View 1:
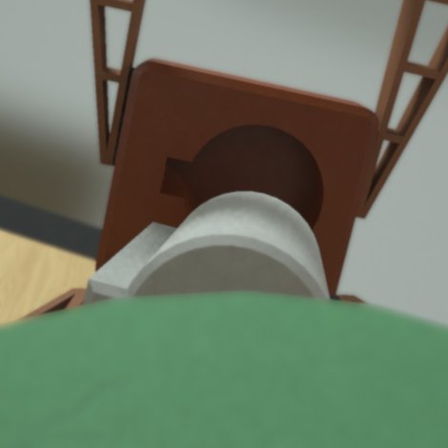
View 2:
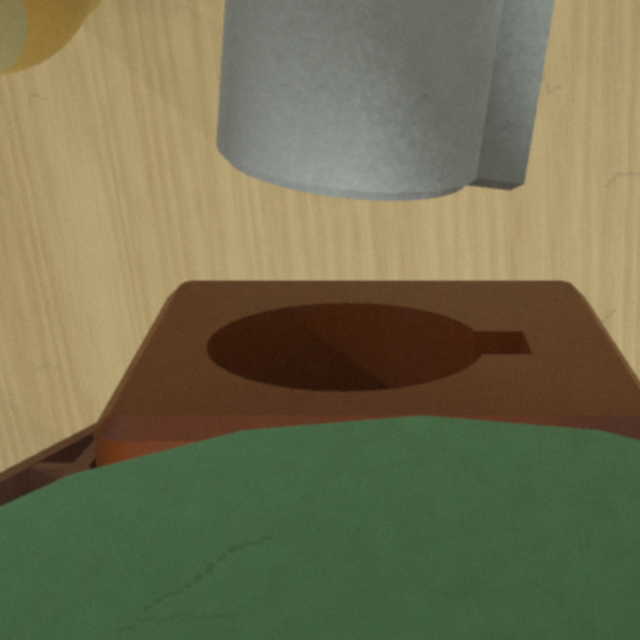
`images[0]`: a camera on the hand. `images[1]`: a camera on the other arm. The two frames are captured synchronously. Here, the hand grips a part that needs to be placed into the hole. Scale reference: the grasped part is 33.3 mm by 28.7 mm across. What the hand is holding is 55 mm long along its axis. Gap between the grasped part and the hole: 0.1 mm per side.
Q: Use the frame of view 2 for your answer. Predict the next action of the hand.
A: Swing the part's tail end 6° left and 4° away from the camera, pivoting on its leading end. Turn it 2° counterclockwise, as seen from its tail end. Shift the part 11 mm toward the camera. Then slide it straight in.
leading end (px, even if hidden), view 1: [245, 265]
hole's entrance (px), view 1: [253, 194]
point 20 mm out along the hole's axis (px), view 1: [259, 215]
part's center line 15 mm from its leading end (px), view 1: [240, 281]
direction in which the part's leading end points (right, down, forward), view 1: [0.08, -0.12, 0.99]
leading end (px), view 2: [347, 165]
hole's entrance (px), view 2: [345, 342]
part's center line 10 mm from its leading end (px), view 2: [357, 74]
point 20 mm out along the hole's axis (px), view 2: [344, 151]
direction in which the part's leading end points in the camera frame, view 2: [-0.11, 0.92, 0.37]
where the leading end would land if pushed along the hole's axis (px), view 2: [348, 311]
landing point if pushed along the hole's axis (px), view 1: [241, 243]

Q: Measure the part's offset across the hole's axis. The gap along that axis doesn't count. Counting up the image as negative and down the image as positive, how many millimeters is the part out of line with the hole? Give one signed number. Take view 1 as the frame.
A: +11 mm

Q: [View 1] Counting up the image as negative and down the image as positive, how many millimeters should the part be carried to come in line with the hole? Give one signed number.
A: -11 mm
